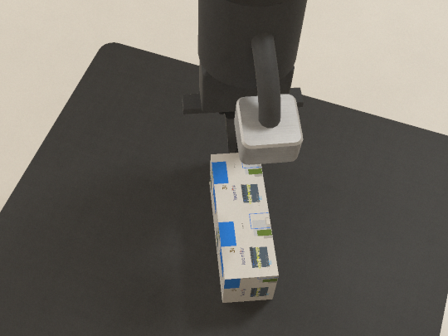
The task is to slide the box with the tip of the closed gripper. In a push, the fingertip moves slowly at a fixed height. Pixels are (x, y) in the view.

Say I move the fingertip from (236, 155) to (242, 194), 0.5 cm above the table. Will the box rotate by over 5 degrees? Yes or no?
No
